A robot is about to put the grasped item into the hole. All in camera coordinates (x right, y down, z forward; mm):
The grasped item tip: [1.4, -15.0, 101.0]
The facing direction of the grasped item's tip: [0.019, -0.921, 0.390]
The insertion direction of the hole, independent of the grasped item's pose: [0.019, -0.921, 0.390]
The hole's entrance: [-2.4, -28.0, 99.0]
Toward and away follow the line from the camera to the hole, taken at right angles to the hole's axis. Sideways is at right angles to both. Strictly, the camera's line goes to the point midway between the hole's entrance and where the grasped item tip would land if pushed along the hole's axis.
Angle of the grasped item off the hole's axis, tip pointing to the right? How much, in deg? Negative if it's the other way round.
0
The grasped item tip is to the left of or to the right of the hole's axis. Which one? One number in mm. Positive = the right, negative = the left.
+4.2
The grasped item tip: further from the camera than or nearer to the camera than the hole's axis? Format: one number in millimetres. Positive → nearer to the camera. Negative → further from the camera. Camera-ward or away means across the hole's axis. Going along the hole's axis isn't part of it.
-6.8
